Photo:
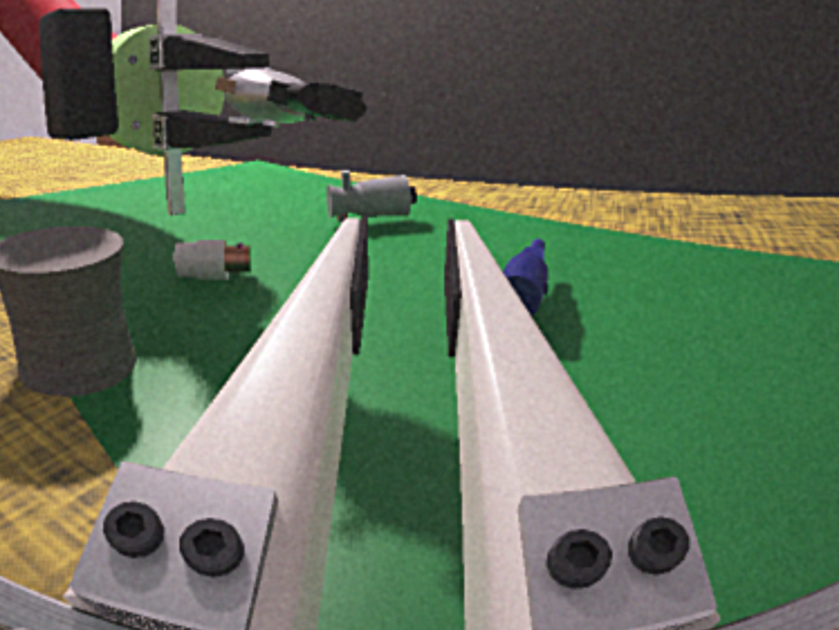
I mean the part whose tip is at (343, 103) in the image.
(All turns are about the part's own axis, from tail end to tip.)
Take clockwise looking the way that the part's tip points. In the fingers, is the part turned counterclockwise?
yes
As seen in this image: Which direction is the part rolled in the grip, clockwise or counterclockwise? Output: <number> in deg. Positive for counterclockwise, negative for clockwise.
-16
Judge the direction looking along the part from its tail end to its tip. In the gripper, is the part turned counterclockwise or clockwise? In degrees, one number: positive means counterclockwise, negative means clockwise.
+16
